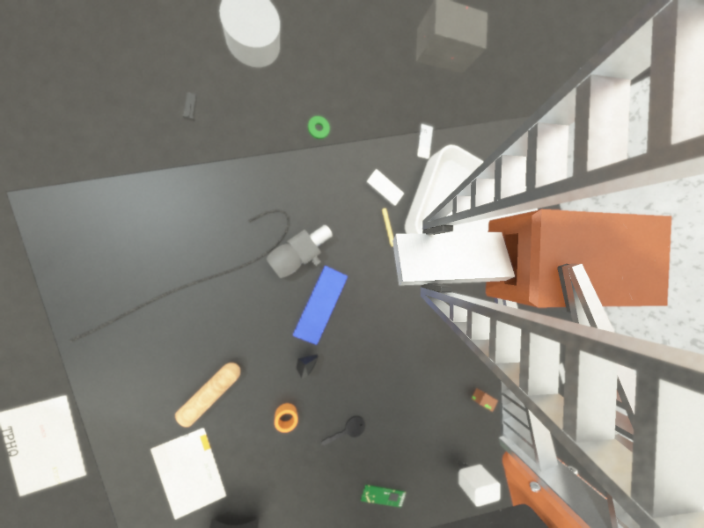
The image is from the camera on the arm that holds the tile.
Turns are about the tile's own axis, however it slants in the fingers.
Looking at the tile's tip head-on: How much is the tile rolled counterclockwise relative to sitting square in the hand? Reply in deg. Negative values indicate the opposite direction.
-21.9
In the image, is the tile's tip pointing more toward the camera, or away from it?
Away
